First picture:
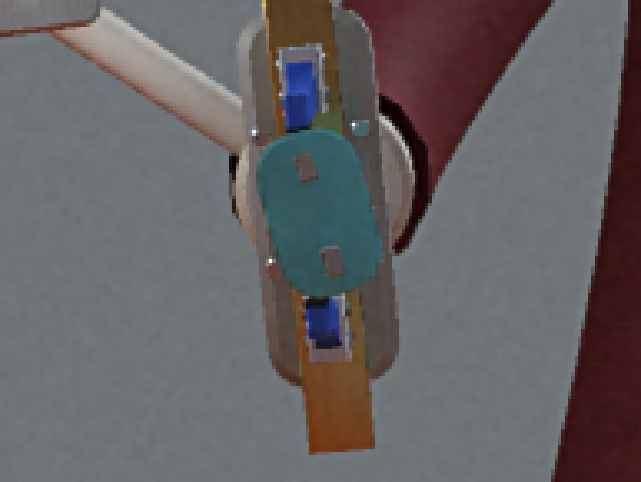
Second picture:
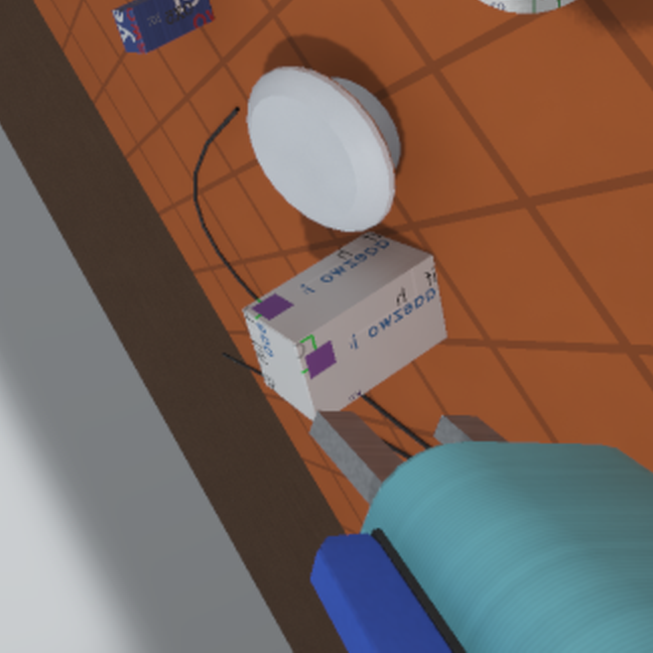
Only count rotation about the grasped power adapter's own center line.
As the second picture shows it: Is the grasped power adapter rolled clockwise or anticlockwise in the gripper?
clockwise
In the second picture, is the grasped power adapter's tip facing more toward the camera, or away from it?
away
